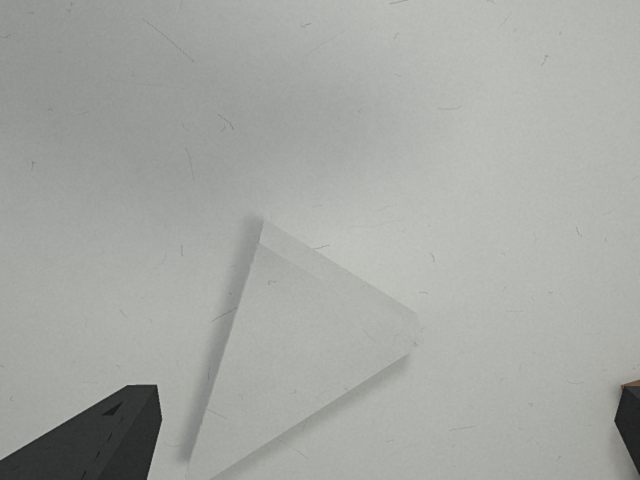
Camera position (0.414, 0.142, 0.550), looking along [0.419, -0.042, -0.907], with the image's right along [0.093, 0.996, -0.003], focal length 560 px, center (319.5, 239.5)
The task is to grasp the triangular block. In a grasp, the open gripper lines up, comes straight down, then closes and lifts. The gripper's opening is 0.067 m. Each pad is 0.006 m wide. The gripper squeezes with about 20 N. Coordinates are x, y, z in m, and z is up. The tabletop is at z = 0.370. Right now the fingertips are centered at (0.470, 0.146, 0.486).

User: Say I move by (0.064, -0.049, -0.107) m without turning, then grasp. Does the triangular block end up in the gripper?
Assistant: No
